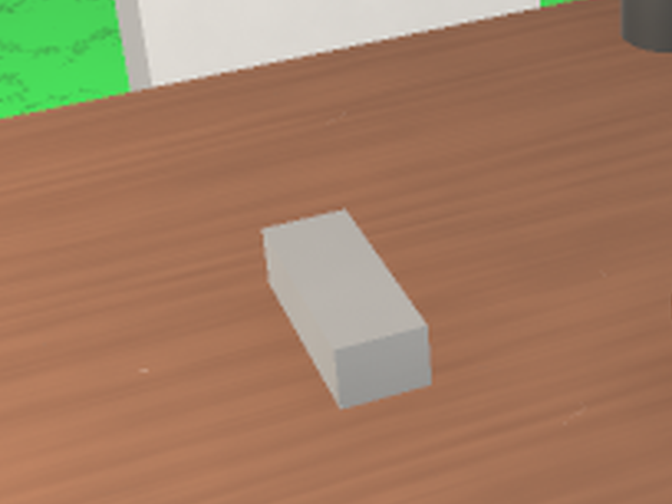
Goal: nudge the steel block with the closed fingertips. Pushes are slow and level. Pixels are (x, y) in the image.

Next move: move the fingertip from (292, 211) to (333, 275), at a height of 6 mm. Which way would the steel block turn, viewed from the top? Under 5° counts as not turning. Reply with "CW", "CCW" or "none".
none
